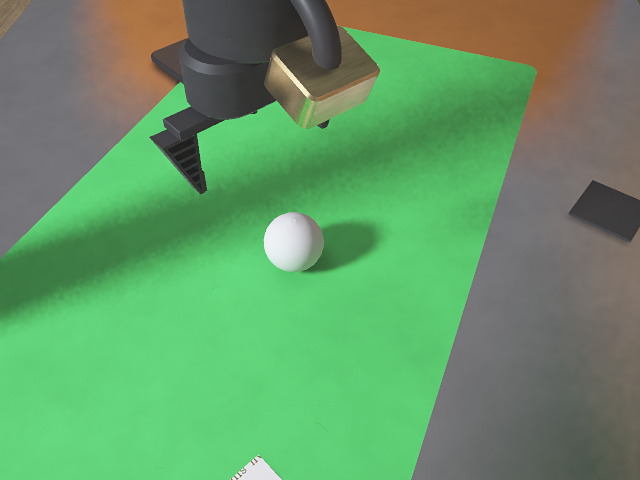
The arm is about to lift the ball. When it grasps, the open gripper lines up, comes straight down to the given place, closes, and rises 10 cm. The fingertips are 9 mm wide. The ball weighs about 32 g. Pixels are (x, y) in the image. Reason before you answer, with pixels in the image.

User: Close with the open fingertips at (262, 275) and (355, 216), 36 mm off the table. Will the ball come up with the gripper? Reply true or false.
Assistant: Way in: clear.
The fingers overlap it by 4 mm from their tips.
They meet a corner or a slope.
That's too steep for friction to hold.
Answer: false
